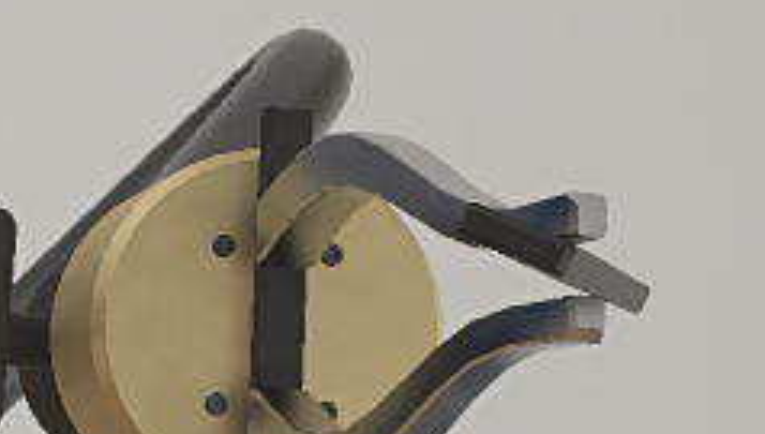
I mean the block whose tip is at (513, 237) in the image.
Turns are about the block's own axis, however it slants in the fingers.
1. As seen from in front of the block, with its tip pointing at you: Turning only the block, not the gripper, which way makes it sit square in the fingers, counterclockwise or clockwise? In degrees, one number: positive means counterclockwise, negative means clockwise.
24

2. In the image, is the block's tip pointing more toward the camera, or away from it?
toward
